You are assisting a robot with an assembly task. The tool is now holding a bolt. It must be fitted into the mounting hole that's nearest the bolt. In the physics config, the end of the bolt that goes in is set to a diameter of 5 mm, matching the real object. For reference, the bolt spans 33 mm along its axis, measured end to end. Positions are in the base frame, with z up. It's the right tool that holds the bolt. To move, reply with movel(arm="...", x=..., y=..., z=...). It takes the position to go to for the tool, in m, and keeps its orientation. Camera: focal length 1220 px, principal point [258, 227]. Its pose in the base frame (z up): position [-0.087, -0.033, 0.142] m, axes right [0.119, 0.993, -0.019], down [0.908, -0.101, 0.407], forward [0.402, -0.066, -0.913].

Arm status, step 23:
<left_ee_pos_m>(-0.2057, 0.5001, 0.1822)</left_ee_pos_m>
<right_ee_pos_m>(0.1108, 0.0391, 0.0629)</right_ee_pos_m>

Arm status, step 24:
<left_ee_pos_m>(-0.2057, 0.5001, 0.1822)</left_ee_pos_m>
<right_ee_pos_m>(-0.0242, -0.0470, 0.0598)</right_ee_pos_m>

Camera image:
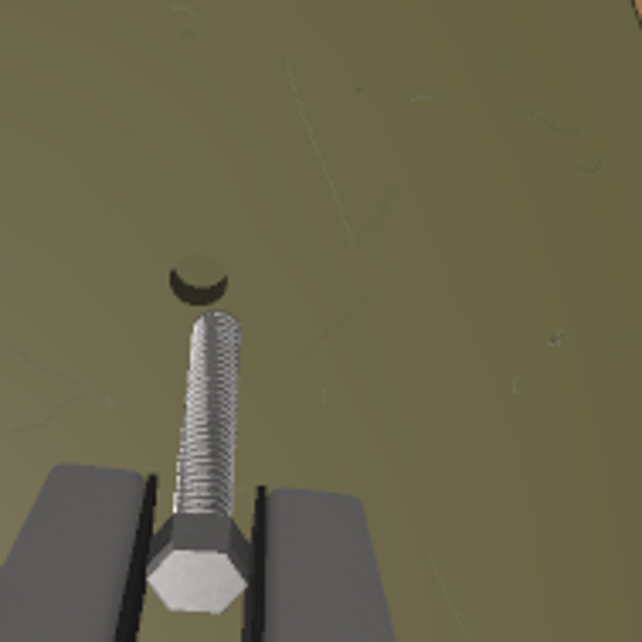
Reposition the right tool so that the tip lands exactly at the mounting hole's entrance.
movel(arm="right", x=-0.0264, y=-0.0490, z=0.0530)
